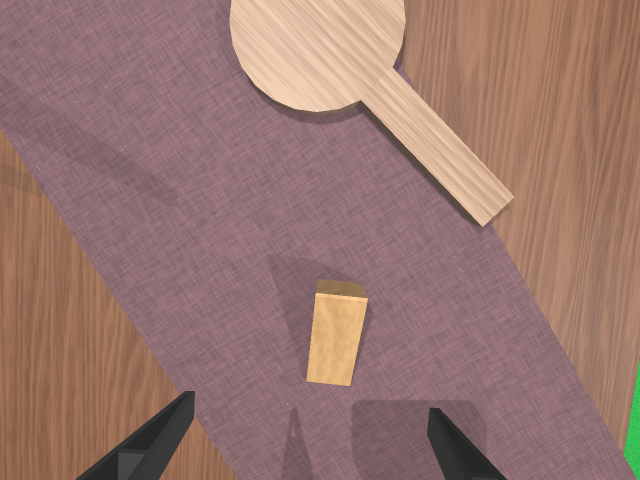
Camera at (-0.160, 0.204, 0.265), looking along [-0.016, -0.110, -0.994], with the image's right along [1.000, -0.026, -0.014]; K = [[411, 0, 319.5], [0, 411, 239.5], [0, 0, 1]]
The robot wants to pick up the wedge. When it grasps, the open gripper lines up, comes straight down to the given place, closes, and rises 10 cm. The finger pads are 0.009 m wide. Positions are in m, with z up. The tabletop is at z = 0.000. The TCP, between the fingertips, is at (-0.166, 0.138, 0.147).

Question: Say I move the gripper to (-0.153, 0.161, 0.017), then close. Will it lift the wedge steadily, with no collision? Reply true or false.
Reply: false

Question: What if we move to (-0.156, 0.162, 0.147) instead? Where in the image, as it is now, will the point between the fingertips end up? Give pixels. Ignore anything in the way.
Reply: (341, 337)

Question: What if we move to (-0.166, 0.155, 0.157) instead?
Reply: (308, 375)
